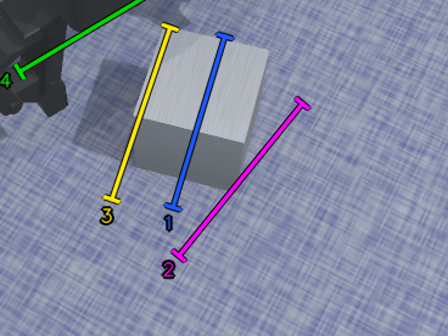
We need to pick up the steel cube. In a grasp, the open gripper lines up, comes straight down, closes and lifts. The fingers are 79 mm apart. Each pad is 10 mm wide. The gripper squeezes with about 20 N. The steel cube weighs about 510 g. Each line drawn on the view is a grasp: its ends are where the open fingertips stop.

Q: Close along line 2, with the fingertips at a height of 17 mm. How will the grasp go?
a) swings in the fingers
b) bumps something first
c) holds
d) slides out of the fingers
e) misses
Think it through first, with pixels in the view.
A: Open fingertips: [178, 255] and [302, 103]
Way in: clear.
The fingers overlap it by 24 mm from their tips.
They meet a corner or a slope.
That's too steep for friction to hold.
Answer: d
